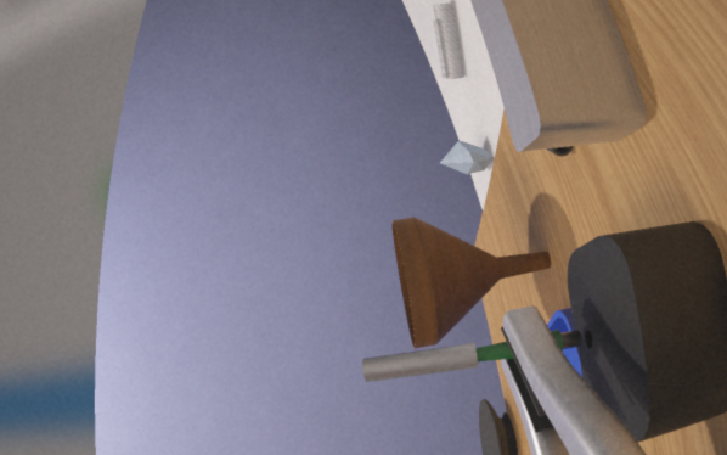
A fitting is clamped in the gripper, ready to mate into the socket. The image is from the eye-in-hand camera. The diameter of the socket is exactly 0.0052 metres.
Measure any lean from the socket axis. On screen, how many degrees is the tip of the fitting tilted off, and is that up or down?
2°, down

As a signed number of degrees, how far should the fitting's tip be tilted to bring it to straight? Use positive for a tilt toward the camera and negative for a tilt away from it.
-8°

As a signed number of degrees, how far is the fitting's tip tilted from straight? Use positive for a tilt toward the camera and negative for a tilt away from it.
+8°

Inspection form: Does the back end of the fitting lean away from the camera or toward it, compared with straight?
The back end leans 8° away from the camera.

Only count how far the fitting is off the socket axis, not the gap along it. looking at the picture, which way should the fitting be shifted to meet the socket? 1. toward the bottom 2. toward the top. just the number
1

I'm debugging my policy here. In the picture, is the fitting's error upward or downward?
Upward
